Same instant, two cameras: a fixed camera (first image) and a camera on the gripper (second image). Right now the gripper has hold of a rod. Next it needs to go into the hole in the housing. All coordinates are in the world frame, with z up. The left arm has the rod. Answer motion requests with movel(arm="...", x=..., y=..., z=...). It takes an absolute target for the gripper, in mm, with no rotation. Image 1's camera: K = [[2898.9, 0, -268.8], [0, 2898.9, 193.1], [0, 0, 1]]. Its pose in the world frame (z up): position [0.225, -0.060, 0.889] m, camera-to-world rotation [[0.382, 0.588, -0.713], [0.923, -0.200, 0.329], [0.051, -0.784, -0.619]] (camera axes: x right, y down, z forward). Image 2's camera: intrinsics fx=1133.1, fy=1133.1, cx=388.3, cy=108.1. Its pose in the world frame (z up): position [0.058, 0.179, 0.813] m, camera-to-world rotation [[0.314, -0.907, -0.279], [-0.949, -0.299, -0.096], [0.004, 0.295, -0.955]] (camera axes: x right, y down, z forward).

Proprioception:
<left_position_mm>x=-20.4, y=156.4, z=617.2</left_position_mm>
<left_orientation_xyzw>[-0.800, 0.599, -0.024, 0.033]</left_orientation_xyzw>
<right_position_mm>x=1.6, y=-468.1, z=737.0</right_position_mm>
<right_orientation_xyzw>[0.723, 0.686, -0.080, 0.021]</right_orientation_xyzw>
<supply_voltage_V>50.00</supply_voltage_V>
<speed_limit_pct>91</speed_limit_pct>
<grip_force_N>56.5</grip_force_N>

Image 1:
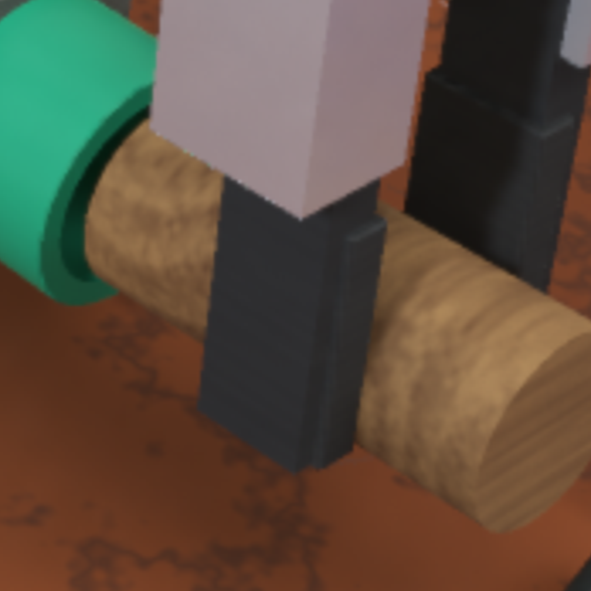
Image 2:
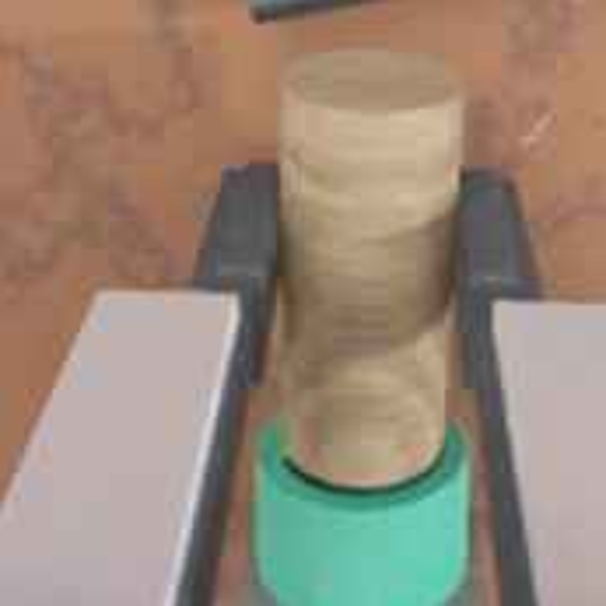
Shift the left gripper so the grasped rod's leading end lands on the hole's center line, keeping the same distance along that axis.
movel(arm="left", x=-20.4, y=156.4, z=615.2)

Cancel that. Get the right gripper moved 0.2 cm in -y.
movel(arm="right", x=1.6, y=-470.1, z=737.0)
